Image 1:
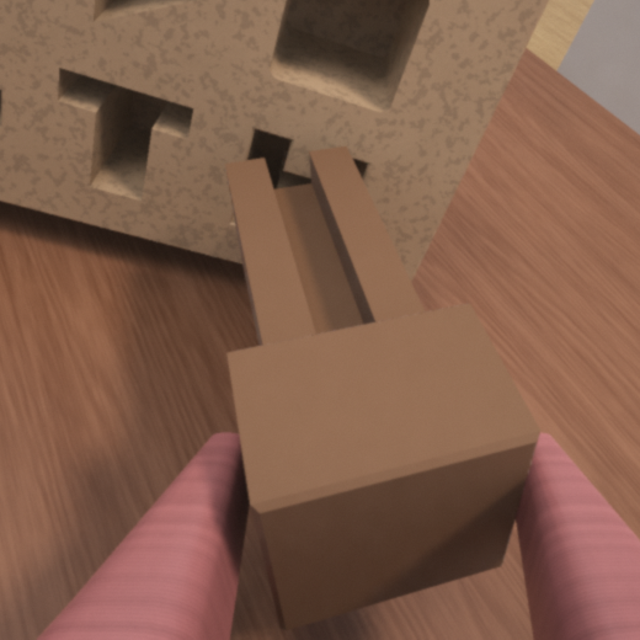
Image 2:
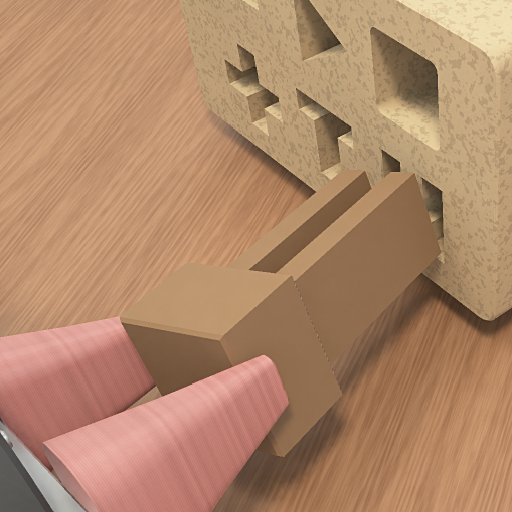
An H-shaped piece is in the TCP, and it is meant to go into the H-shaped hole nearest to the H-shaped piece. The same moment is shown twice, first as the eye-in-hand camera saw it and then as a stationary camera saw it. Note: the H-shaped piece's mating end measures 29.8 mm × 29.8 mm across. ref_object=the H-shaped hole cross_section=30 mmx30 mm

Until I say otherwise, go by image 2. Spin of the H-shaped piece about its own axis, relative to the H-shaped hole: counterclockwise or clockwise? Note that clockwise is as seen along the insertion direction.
counterclockwise

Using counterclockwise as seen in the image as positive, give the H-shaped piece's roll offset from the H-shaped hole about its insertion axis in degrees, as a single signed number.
19

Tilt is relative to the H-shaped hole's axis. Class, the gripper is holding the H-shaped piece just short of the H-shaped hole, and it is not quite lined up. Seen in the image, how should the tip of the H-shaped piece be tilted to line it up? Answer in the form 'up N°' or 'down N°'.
down 10°

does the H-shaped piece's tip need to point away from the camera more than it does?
no

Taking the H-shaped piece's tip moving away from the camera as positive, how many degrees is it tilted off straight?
13°

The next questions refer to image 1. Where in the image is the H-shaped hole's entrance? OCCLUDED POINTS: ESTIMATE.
(297, 194)

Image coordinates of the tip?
(291, 201)

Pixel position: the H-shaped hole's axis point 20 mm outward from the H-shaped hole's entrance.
(289, 238)

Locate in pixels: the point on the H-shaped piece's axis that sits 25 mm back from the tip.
(310, 262)

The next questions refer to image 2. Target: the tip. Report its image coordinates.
(394, 209)

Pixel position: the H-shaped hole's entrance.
(412, 206)

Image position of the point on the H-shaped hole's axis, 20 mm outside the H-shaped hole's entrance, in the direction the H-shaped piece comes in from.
(365, 233)

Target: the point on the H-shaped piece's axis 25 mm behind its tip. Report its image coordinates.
(349, 250)

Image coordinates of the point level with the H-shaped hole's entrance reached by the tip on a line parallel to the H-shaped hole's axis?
(409, 200)

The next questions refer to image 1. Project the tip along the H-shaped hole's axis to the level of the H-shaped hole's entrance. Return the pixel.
(293, 188)
